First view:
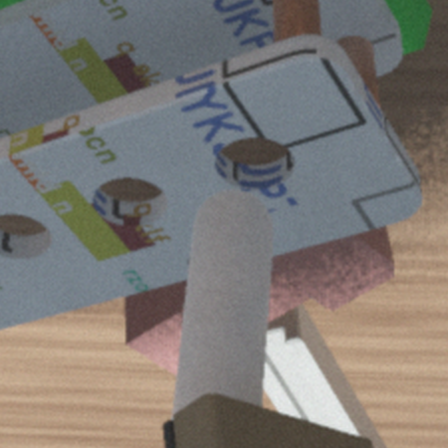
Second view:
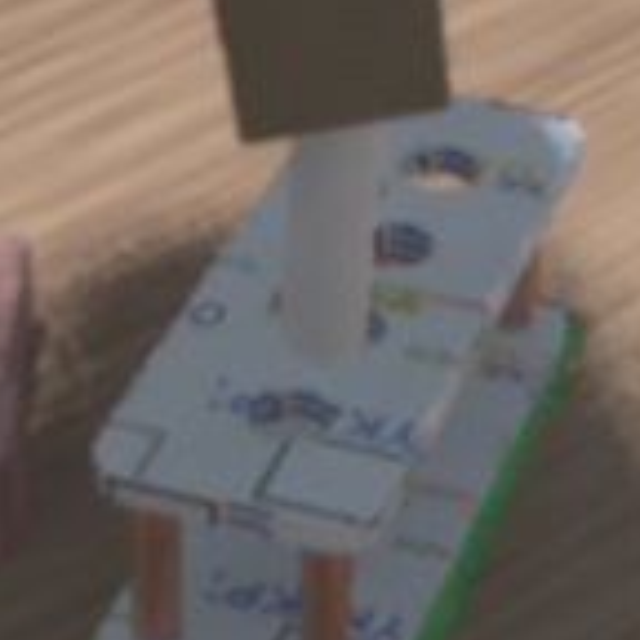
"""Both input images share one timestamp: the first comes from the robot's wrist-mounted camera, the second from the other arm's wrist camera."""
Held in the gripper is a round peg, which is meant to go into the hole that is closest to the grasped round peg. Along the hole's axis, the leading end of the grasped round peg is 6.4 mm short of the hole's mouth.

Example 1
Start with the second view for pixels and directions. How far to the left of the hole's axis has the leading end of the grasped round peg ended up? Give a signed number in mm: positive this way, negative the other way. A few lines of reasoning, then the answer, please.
Leading end at [320, 359], hole at [290, 415]
Gap along the axis ≈ 6.4 mm
Pushed straight in, it lands at [318, 414]
Its miss has a component of 27.5 px to the right
Scale that way ≈ 10.66 px/mm
Offset = 27.5 / 10.66 = 2.6 mm
Answer: -2.6
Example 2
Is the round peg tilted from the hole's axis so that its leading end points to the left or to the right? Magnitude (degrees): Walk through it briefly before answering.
Leading end at [320, 359]
20 mm back along its center line: [334, 166]
If it were straight, that would be at [327, 174]
The difference has a component of 6.3 px to the right
At about 11.27 px/mm, that's 6.3 / 11.27 = 0.6 mm
Its back end leans asin(0.6 / 20) = 2° that way, so its leading end points to the left
Answer: 2 degrees left
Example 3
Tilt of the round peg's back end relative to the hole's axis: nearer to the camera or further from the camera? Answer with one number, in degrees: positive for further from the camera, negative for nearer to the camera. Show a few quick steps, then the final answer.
If it were straight, the round peg would be seen about 54° from end-on
It's seen about 59° from end-on
Its back end leans 59 - 54 = 5° further from the camera, so its leading end points nearer to the camera
Answer: 5
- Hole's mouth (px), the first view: [254, 164]
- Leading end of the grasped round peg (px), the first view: [236, 198]
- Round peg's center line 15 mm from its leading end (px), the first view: [225, 319]
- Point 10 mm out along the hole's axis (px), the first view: [256, 236]
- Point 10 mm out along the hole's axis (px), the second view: [293, 327]
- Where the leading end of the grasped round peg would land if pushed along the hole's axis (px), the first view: [235, 153]
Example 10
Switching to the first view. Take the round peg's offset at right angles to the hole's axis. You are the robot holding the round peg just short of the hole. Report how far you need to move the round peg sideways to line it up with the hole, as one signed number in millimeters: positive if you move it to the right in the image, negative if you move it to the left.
+2.0 mm
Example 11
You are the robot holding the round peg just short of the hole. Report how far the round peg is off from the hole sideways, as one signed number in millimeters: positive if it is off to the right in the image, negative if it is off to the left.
-2.0 mm
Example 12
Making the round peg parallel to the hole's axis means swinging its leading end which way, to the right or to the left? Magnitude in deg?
4 degrees left
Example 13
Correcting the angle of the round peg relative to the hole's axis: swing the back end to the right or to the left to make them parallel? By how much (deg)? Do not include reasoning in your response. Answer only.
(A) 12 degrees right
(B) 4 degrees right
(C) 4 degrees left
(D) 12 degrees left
B
